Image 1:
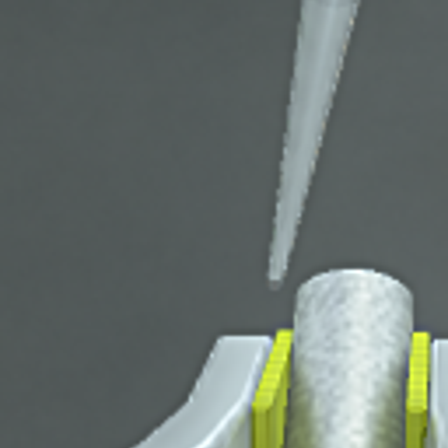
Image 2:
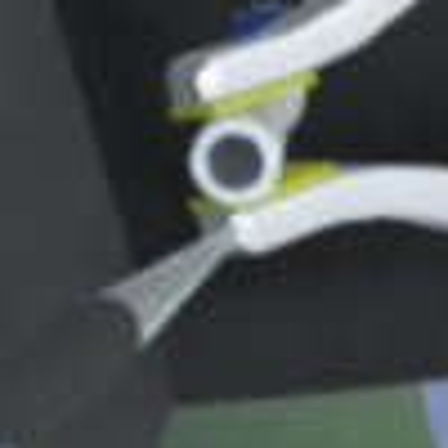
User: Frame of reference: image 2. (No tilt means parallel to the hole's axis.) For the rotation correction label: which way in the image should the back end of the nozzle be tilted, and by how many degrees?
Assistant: Right, 13°

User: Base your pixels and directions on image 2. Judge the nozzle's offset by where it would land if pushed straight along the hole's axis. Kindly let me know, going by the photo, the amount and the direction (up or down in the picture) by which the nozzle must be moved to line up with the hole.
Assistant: Up, 9 mm

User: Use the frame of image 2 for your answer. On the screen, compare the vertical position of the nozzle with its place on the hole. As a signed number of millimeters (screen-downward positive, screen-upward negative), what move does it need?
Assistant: -9 mm

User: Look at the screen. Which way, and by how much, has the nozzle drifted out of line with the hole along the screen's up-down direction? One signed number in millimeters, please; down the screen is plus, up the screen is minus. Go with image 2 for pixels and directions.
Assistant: +9 mm
